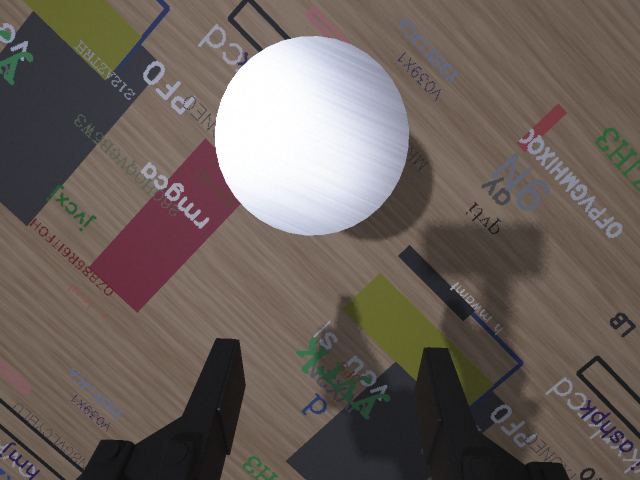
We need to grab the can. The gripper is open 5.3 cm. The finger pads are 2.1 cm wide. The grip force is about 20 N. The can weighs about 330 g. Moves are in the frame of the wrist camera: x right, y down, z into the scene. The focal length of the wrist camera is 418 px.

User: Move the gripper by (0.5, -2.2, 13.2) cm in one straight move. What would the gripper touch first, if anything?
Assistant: Nothing
